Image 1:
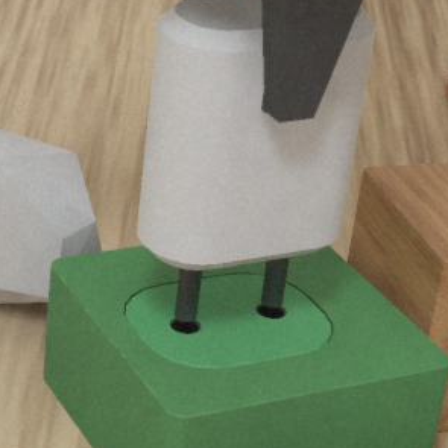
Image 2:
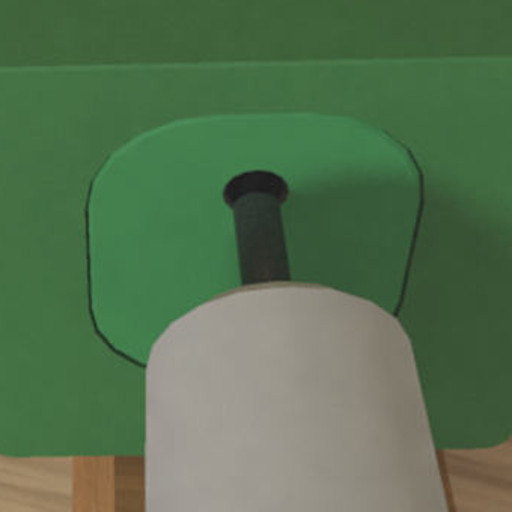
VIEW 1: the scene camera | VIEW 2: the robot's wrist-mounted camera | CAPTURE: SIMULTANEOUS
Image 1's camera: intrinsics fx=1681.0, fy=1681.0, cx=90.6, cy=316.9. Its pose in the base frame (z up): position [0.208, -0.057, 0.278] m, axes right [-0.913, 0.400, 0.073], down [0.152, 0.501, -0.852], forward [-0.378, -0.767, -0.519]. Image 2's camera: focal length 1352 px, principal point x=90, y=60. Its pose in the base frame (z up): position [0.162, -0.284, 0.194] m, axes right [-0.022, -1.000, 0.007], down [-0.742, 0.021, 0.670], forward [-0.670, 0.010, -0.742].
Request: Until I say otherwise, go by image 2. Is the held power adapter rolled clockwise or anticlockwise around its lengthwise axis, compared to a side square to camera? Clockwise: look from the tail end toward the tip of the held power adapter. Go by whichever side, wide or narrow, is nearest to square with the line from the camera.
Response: clockwise
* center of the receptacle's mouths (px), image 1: x=228, y=318
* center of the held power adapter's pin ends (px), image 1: x=228, y=311
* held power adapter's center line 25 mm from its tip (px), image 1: x=244, y=196
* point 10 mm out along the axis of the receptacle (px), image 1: x=234, y=273
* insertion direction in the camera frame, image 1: [-0.07, 0.85, 0.52]
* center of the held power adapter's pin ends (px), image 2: x=250, y=270
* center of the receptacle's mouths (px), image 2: x=249, y=258
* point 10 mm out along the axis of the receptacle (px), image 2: x=260, y=343
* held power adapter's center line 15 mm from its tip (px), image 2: x=266, y=404
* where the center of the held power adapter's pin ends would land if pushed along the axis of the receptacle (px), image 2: x=248, y=256
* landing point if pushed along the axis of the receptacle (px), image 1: x=227, y=318
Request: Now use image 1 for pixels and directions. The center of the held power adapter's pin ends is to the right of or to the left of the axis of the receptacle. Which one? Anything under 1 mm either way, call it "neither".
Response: neither
